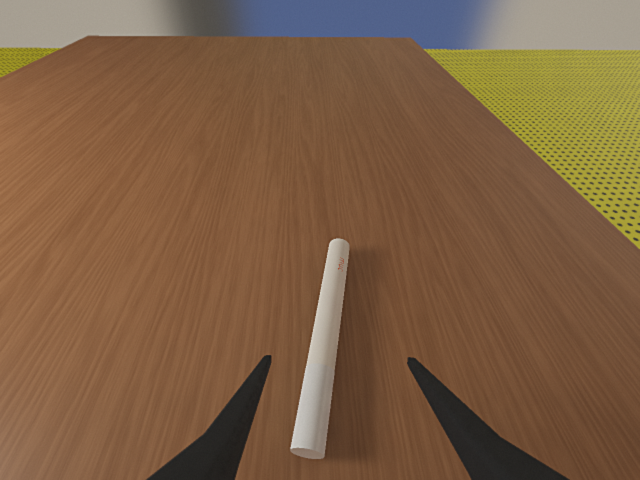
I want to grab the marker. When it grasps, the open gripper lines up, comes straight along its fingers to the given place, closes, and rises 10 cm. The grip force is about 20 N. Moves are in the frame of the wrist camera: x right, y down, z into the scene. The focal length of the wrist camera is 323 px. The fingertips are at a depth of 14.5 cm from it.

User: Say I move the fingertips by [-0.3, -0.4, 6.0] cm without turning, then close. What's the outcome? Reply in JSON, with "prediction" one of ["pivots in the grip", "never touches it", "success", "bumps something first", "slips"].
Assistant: {"prediction": "success"}
